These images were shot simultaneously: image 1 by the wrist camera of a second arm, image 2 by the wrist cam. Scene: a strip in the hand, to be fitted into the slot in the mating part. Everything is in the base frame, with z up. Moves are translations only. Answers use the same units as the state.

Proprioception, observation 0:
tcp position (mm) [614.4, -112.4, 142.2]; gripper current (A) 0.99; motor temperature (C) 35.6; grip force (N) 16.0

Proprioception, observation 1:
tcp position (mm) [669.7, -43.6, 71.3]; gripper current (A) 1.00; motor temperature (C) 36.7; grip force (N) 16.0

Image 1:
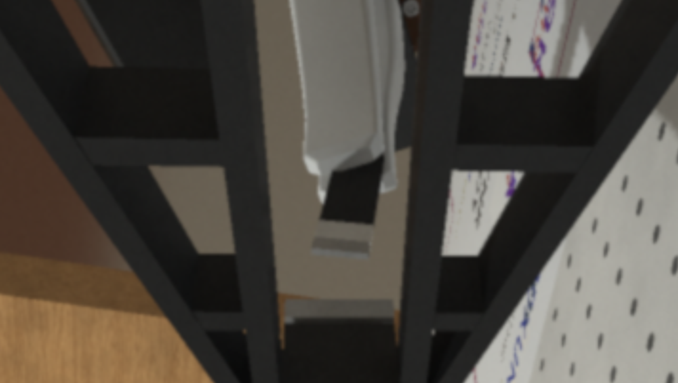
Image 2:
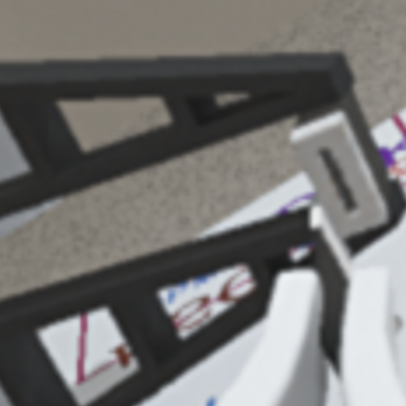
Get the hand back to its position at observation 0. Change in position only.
[-55.3, -68.8, 70.9]
